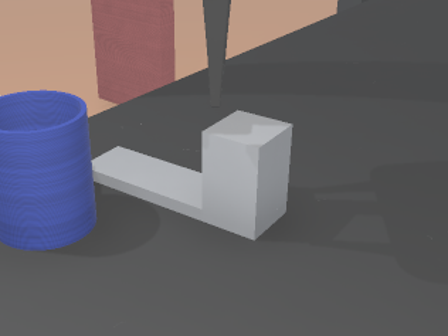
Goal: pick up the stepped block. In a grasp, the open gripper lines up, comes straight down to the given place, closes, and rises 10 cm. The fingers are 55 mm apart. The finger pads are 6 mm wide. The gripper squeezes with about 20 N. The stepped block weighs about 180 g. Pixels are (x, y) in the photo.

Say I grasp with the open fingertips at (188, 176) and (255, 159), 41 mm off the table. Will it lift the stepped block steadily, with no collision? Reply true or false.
false
